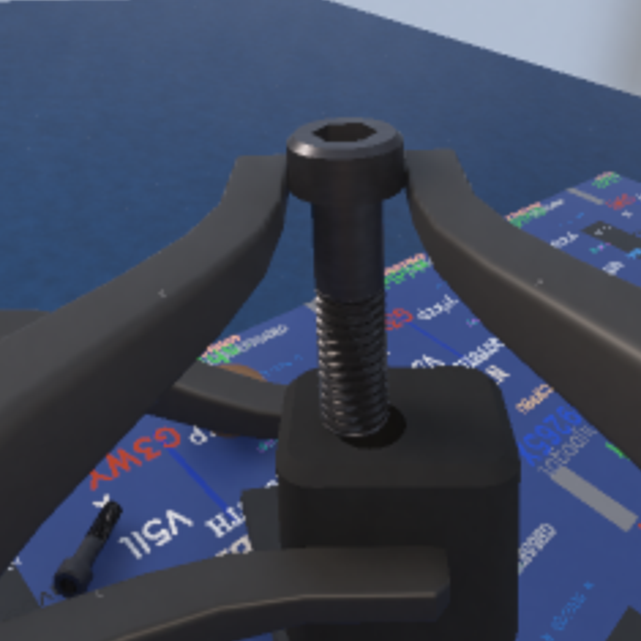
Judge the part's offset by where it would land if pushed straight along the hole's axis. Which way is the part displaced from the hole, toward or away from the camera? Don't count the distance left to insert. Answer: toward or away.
away
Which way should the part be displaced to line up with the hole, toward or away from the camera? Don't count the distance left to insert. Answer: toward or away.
toward
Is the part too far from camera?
Yes
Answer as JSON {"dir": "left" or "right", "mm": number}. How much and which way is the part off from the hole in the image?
{"dir": "left", "mm": 2}
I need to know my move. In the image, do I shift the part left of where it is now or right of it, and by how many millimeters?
Right of it, 2 mm
